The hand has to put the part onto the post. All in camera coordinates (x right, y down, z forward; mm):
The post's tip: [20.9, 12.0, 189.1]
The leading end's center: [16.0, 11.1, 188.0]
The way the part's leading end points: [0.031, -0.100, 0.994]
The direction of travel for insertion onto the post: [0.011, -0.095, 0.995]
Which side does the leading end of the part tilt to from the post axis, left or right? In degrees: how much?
right, 1°
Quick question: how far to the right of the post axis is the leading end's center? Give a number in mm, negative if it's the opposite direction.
-4.9
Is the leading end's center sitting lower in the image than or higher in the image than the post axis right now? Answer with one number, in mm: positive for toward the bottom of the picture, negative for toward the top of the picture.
-1.1
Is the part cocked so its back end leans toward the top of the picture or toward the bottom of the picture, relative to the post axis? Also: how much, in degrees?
0°
